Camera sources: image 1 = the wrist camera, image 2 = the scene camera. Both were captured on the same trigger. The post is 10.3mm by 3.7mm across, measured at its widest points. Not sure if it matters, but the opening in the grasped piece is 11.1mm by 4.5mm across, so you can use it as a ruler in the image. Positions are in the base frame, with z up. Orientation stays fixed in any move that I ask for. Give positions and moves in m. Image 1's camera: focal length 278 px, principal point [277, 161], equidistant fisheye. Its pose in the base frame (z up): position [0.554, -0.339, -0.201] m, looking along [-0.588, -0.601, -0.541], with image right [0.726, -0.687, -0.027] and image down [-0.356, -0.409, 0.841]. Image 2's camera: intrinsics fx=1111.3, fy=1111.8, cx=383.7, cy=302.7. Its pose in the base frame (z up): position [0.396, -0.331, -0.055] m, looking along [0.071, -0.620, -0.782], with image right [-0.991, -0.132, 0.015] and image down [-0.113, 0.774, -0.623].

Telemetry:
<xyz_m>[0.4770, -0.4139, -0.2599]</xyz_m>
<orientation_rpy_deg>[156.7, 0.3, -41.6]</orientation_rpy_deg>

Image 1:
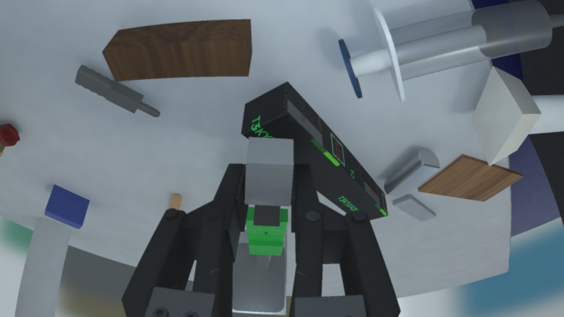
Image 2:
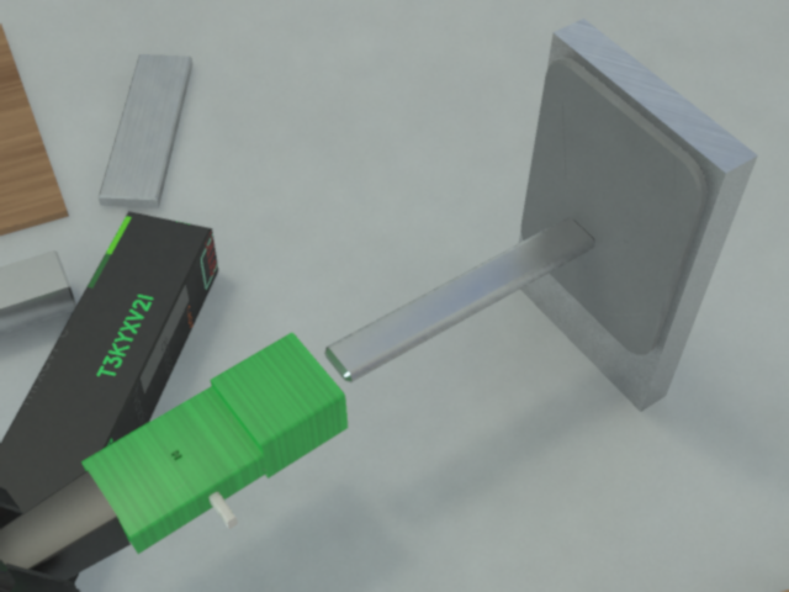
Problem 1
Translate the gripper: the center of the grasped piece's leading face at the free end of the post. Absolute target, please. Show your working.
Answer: Now at [0.4770, -0.4139, -0.2599]
Move by [-0.0028, -0.0021, 0.0025]
x: 0.4770 - 0.0028 = 0.4742
y: -0.4139 - 0.0021 = -0.4160
z: -0.2599 + 0.0025 = -0.2574
Answer: [0.4742, -0.4160, -0.2574]
